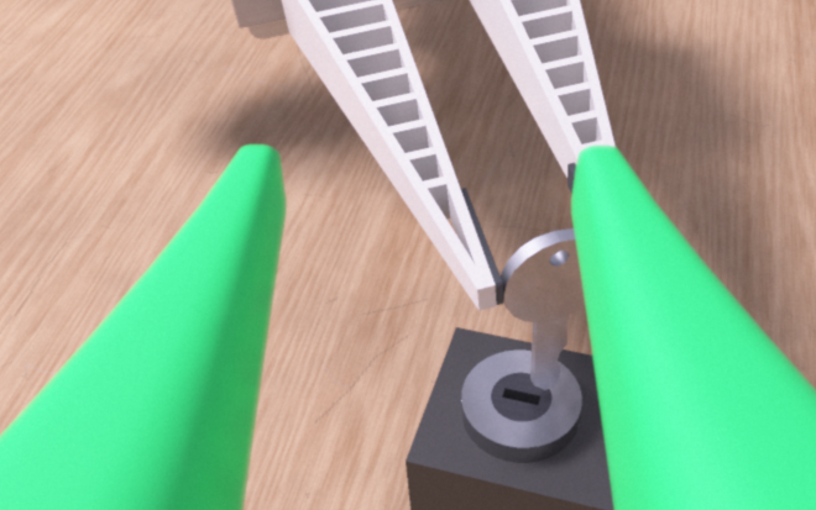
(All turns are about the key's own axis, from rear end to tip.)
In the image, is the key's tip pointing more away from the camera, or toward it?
away

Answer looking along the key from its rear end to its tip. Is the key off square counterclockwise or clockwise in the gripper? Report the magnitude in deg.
counterclockwise, 4 degrees
